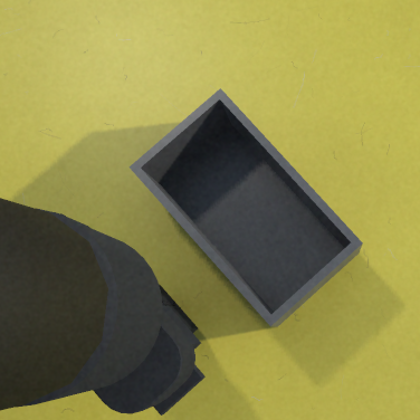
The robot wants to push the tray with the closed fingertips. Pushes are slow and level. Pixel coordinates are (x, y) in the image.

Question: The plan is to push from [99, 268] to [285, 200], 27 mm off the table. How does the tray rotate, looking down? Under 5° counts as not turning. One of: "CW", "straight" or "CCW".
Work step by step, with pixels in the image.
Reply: In the image, it goes mostly right.
The center of mass is at [251, 214].
The push's line passes through the center of mass.
Pushing right, through the center of mass, slides it with almost no turn.
Answer: straight
